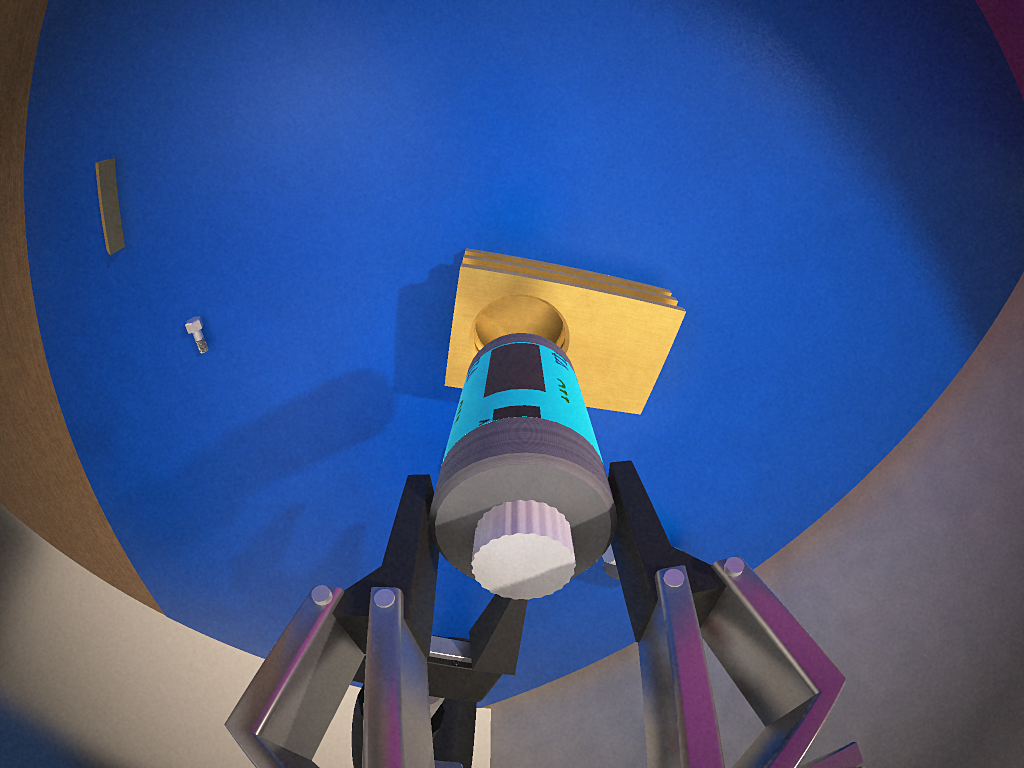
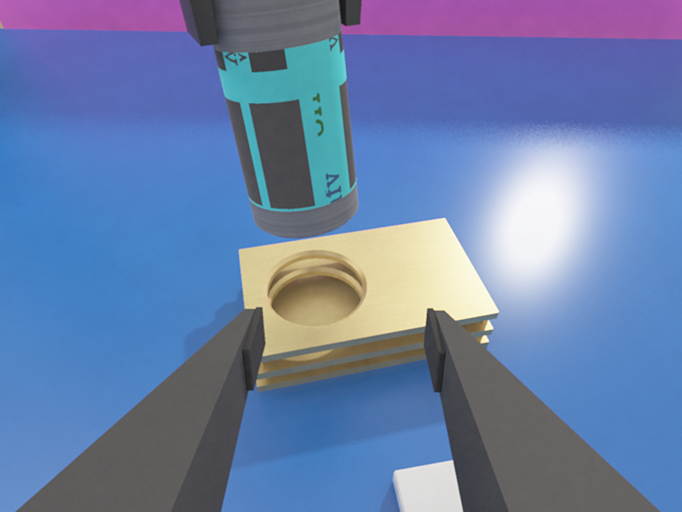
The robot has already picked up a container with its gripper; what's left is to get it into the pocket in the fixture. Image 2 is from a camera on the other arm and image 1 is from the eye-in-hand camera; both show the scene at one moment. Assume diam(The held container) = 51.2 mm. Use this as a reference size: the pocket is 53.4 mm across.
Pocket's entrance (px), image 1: (519, 340)
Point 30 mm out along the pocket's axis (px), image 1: (520, 370)
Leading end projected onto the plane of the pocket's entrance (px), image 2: (311, 280)
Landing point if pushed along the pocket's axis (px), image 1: (519, 333)
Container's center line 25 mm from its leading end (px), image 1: (521, 408)
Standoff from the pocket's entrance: 48.0 mm

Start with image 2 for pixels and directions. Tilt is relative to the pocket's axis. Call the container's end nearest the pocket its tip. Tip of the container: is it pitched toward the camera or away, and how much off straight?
Toward, 11°

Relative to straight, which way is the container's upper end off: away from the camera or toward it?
Its upper end is off away from the camera.
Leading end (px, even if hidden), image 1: (521, 383)

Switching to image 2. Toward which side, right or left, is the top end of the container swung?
left
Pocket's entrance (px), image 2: (315, 285)
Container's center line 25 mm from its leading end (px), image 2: (298, 165)
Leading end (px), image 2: (306, 213)

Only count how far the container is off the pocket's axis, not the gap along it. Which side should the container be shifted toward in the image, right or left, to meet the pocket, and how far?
Right, 1.7 mm

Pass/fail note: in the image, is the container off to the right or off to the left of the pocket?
Off to the left

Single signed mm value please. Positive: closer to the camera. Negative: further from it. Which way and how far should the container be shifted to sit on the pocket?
4.4
